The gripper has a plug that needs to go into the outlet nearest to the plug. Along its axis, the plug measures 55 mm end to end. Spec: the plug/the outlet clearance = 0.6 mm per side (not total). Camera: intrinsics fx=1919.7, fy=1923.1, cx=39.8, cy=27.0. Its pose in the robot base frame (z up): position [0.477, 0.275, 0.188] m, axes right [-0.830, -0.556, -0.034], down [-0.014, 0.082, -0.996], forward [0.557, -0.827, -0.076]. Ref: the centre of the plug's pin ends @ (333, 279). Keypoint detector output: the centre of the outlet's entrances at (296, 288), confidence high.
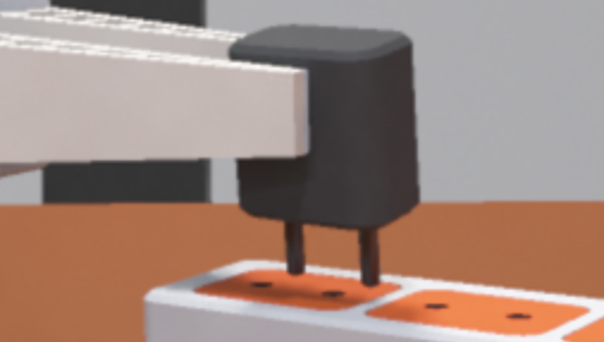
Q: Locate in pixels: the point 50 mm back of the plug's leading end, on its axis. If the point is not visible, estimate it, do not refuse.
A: (320, 59)
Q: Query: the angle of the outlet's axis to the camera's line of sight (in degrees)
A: 78°
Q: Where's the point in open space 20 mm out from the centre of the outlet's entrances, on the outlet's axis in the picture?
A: (294, 201)
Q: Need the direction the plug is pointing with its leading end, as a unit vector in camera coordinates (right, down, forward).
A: [0.09, 0.98, 0.19]
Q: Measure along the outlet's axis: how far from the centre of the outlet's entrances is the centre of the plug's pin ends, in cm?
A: 0.36 cm
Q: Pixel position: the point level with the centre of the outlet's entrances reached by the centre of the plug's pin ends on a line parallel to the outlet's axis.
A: (333, 295)
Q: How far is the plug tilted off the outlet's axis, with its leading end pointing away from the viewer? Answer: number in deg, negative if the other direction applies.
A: 7
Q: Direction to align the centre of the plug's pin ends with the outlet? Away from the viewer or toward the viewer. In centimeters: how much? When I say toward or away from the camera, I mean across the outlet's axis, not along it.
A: Can't tell exactly from this view: somewhere between 0.20 cm away and 1.30 cm away. A closer look or another angle would help.
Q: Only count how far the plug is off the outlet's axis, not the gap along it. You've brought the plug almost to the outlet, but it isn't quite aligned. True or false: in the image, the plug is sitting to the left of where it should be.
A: False
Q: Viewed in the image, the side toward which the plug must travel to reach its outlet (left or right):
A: Left
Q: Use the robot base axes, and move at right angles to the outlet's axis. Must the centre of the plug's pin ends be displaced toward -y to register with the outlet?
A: Yes
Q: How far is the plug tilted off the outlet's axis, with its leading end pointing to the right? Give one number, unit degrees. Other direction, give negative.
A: 2
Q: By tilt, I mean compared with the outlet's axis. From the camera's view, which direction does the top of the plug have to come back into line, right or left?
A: Right
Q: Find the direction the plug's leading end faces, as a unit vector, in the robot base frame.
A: [0.02, -0.12, -0.99]
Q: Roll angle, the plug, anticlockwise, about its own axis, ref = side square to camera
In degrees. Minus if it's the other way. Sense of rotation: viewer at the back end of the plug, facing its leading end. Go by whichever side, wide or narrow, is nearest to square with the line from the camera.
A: -31
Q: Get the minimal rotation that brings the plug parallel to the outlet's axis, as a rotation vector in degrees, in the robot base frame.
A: [7, 1, 0]
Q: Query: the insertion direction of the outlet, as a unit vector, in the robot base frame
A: [0.00, 0.00, -1.00]
